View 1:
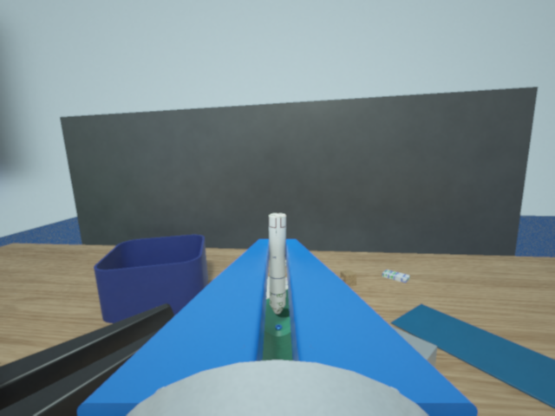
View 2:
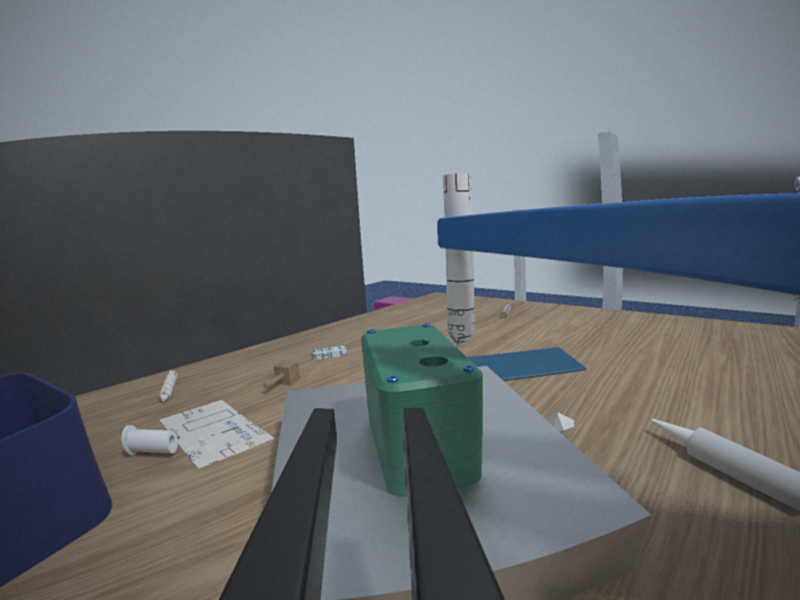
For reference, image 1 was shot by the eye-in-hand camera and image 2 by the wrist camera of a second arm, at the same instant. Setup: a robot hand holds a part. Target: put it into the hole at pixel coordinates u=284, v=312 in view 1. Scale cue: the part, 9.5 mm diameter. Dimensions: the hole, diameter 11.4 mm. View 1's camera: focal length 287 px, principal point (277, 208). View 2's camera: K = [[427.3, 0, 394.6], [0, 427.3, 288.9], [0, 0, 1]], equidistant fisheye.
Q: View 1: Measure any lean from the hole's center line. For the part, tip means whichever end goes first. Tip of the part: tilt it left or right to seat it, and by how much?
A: Right by 2°
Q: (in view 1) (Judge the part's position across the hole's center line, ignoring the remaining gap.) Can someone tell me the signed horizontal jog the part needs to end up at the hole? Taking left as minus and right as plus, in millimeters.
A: +4.1 mm
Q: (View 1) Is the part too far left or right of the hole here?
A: left
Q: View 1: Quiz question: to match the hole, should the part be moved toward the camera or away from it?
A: Away from it
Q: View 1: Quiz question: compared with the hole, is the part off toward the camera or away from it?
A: Toward it
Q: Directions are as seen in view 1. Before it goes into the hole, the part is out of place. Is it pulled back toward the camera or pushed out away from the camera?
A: Pulled back
